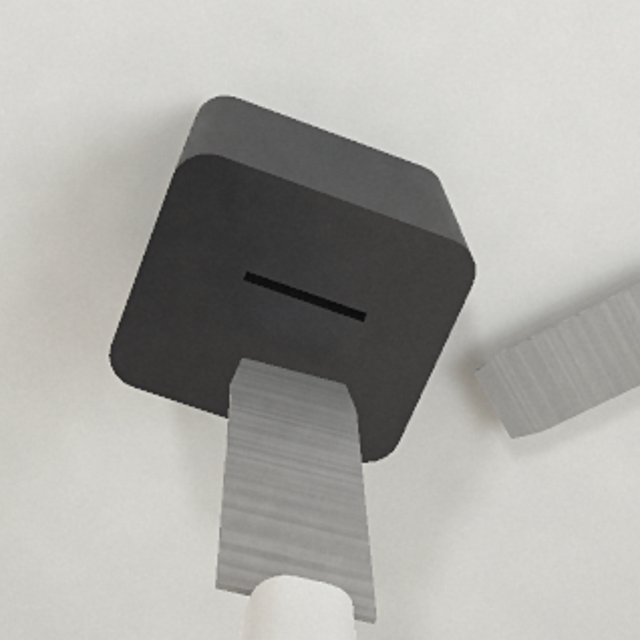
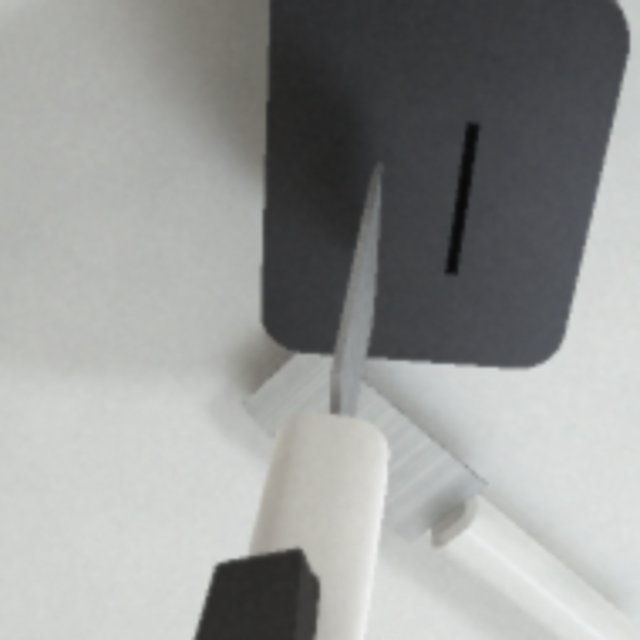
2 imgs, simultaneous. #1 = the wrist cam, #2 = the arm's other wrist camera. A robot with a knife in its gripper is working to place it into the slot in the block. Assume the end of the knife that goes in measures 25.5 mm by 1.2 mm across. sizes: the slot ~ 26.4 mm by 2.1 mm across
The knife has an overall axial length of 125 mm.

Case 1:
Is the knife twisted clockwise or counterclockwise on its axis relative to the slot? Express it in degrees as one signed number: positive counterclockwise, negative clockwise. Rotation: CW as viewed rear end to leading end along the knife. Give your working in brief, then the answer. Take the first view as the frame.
Across its leading end, its midline runs from (243, 359) to (343, 385)
Matched to the slot, that would run from (244, 357) to (342, 387)
So it's rolled about 3° counterclockwise
So: 3
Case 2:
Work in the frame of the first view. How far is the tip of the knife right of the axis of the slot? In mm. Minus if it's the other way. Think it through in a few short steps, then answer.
Leading end at (293, 372), slot at (305, 296)
Gap along the axis ≈ 5.6 mm
Pushed straight in, it lands at (293, 358)
Its miss has a component of 11.8 px left
Scale that way ≈ 4.86 px/mm
Offset = 11.8 / 4.86 = 2.4 mm
So: -2.4
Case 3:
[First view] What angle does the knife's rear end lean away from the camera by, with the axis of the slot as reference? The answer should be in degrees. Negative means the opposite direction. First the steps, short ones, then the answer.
Leading end at (293, 372)
50 mm back along its center line: (296, 569)
If it were straight, that would be at (292, 531)
The difference has a component of 39.6 px farther from the camera
At about 5.4 px/mm, that's 39.6 / 5.4 = 7.3 mm
Its rear end leans asin(7.3 / 50) = 8° that way, so its leading end points closer to the camera
So: 8
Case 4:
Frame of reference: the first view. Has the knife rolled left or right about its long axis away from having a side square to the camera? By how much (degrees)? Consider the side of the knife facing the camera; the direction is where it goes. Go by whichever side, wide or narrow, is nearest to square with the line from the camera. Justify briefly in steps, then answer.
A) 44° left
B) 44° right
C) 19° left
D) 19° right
Across its leading end, its midline runs from (243, 359) to (343, 385)
Square to the camera, that would run from (241, 373) to (346, 371)
So it's rolled about 19° right
So: D
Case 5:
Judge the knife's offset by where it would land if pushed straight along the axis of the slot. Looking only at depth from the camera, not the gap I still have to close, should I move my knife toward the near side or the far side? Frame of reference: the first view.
Toward the near side.
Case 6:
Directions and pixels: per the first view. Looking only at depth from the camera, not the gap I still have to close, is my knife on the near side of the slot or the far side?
It's on the far side.
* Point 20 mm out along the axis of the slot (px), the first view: (306, 342)
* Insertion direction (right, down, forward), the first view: [0.00, -0.29, 0.96]
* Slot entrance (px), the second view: (461, 202)
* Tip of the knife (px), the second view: (376, 226)
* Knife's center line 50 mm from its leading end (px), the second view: (339, 421)
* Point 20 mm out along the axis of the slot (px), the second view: (472, 263)
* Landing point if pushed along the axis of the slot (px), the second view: (375, 210)
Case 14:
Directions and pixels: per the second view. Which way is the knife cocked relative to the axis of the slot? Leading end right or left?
Right
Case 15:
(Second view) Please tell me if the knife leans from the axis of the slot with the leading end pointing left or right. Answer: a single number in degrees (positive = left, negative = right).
-8
